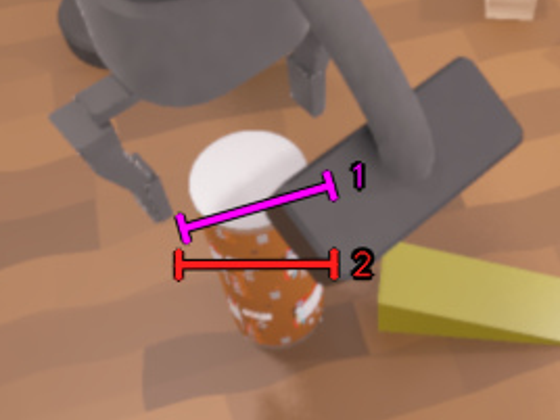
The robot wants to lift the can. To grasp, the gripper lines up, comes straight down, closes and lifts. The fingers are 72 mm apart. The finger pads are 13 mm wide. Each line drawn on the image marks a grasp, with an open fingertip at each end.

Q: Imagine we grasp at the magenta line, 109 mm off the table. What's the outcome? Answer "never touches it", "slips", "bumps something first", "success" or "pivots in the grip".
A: success
